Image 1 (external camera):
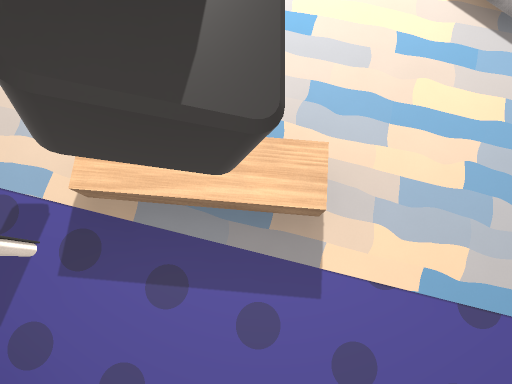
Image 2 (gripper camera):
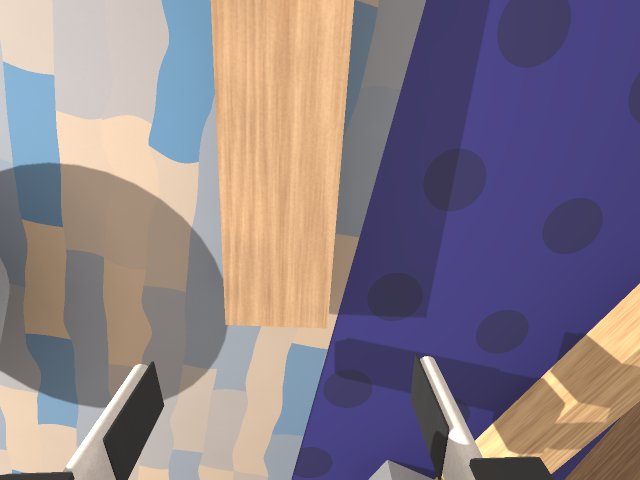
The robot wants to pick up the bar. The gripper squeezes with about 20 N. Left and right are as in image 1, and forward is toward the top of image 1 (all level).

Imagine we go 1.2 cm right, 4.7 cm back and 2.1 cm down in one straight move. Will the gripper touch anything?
Yes
